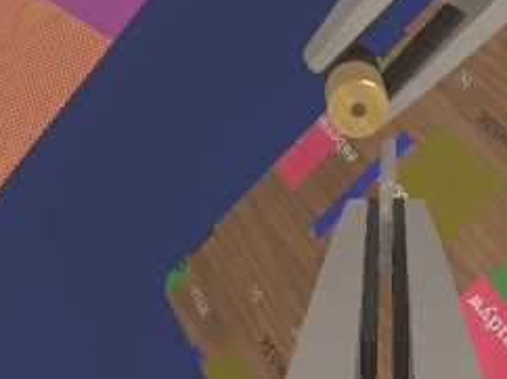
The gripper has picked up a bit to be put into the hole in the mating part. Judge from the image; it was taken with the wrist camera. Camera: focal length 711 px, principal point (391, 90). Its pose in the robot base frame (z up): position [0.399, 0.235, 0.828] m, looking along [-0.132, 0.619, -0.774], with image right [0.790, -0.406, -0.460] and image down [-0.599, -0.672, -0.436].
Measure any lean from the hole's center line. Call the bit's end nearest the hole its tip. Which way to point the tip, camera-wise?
Toward the camera.

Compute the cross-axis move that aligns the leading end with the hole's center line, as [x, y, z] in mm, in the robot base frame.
[-0.4, 5.8, 9.7]

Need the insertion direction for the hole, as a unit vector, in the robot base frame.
[0.00, 0.86, -0.52]

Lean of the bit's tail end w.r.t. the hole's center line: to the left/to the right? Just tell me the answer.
left

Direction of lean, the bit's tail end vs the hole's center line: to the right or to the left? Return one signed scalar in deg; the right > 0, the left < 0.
-6

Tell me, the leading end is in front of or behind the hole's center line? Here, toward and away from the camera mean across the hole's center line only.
behind

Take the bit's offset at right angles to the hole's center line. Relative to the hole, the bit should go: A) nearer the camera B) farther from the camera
A

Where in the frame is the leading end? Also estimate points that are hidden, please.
(388, 144)

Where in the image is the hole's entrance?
(358, 110)

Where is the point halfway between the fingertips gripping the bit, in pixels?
(385, 229)

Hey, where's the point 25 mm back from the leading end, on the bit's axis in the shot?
(387, 189)

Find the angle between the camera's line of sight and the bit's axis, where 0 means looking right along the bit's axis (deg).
22

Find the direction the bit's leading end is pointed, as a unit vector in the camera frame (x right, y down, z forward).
[0.01, -0.31, 0.95]

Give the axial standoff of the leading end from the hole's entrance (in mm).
1

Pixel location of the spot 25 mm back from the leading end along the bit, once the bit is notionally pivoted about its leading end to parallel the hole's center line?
(401, 194)

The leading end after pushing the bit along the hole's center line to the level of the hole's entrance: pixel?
(388, 142)
